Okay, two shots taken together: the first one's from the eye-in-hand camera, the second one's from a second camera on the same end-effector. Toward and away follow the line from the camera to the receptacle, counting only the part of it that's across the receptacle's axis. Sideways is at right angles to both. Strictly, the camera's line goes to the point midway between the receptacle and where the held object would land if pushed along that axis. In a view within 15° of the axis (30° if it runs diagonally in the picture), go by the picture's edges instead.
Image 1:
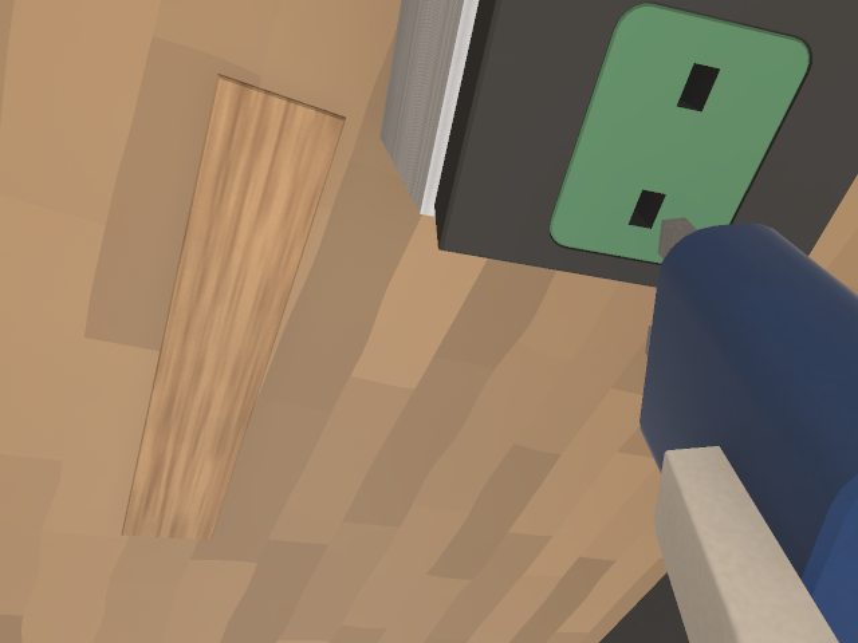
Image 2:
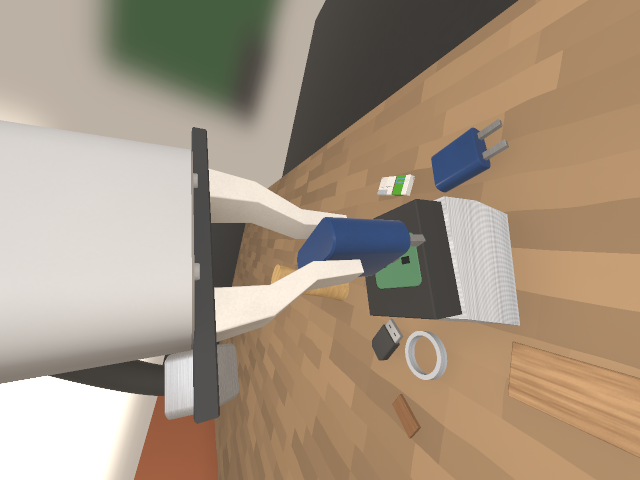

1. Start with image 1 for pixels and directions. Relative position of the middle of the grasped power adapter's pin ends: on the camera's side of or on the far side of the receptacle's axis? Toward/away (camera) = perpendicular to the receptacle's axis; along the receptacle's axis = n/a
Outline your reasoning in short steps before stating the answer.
Image 1: tip at [662, 288], receptacle at [671, 152]
Image 2: tip at [407, 249], receptacle at [393, 262]
Let g be the gap along the axis, d the offset away from image 1's camera, and s the offset to the right in image 1
s ≈ -16.5 mm
In image 1 it looks 15.7 mm out along the axis: 0.47 g + 0.87 d + 0.13 s = 15.7
In image 2 it looks -8.8 mm out along the axis: 0.73 g - 0.29 d + 0.62 s = -8.8
Solving: g = 8.3 mm, d = 16.0 mm
Answer: Far side
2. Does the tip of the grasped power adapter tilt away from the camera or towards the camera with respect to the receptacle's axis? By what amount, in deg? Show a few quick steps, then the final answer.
Tip at [662, 288]
50 mm back along its center line: [816, 499]
If it were straight, that would be at [817, 500]
The difference has a component of 1.7 px towards the camera
At about 5.72 px/mm, that's 1.7 / 5.72 = 0.3 mm
Its rear end leans asin(0.3 / 50) = 0° that way
Answer: 0°
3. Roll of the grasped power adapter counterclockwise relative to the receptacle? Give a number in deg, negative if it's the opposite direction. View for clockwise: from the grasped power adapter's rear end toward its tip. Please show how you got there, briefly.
Across its tip, its midline runs from [652, 289] to [673, 287]
Matched to the receptacle, that would run from [652, 286] to [672, 290]
So it's rolled about 17° counterclockwise
Answer: +17
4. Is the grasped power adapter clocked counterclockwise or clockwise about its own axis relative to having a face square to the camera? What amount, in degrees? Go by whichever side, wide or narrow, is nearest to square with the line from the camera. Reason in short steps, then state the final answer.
Across its tip, its midline runs from [652, 289] to [673, 287]
Square to the camera, that would run from [653, 294] to [672, 282]
So it's rolled about 35° clockwise
Answer: Clockwise, 35°
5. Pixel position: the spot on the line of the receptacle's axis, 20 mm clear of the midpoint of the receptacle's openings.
[720, 191]
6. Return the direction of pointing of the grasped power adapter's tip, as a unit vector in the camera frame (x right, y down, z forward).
[-0.02, -0.53, 0.84]
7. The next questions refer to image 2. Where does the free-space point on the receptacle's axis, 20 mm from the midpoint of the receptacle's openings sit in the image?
[370, 263]
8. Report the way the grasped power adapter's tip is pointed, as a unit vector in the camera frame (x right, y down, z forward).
[0.88, -0.01, 0.47]
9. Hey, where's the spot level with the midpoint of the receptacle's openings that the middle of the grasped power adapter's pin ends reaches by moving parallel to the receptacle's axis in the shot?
[417, 249]
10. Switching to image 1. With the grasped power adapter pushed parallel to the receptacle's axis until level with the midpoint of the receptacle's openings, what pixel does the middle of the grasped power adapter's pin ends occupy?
[647, 267]
